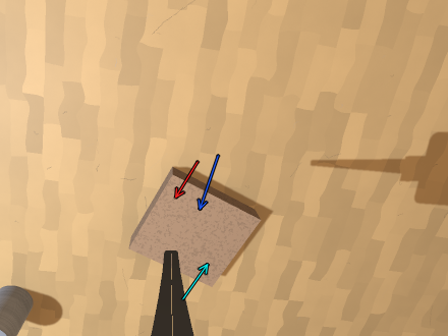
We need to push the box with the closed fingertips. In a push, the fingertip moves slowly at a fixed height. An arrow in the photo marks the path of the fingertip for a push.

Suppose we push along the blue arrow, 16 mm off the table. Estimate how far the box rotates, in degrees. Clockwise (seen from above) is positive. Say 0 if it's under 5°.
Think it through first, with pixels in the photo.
The push goes from (218, 155) to (199, 208).
In the photo, it goes mostly down.
The center of mass is at (192, 228).
The push's line passes through the center of mass.
Pushing down, through the center of mass, slides it with almost no turn.
Answer: 0
